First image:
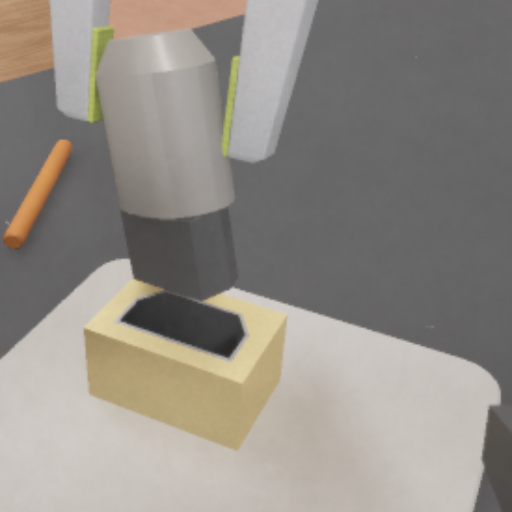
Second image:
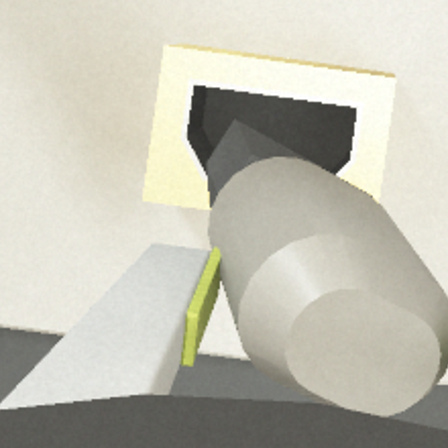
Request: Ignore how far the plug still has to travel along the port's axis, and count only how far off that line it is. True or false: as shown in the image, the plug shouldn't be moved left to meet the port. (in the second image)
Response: False
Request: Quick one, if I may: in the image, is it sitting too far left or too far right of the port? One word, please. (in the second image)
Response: right
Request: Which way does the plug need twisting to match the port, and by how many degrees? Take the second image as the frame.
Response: Counterclockwise, 24°
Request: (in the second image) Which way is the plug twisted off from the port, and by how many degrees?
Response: Clockwise, 24°
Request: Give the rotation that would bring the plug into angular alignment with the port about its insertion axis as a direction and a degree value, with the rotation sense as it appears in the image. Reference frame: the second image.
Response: anticlockwise 24 deg
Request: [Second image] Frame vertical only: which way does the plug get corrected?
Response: Toward the top
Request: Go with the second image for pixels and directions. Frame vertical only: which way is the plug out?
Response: Toward the bottom
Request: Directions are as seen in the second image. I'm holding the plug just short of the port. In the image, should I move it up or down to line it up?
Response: up
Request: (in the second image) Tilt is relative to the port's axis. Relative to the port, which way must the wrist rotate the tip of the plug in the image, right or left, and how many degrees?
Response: Right, 15 degrees
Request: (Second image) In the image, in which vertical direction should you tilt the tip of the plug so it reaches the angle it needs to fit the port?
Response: Down
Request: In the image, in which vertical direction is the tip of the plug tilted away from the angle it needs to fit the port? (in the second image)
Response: Up
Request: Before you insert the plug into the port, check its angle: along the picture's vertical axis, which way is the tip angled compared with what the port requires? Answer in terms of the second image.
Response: Up
